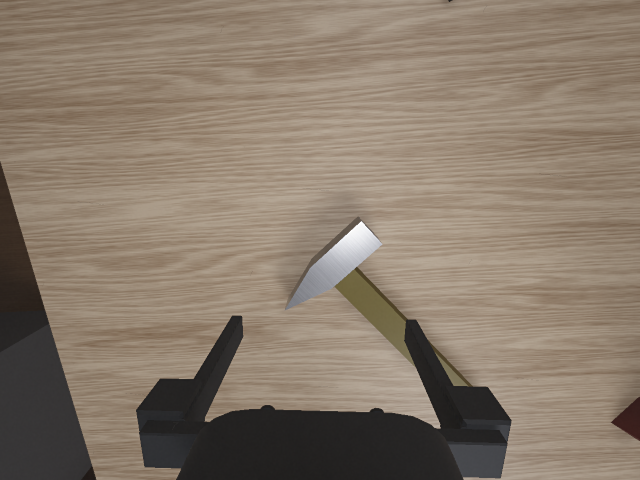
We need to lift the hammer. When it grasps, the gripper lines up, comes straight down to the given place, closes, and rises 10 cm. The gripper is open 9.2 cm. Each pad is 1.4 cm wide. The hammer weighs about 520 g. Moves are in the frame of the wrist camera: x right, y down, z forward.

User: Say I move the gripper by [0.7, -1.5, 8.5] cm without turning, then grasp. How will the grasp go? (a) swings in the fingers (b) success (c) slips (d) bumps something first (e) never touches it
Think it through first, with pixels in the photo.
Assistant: Open fingertips: [276, 281] and [385, 283]
Their height above the table: 3.6 cm
Way in: clear.
Between the pads: nothing. They close 1.0 cm short of it.
Answer: e

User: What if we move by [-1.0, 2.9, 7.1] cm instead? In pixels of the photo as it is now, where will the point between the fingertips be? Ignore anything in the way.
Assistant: [309, 339]

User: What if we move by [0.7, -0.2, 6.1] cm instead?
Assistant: [332, 303]

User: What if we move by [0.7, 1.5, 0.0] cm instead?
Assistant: [336, 354]

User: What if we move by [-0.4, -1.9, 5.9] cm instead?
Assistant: [317, 281]
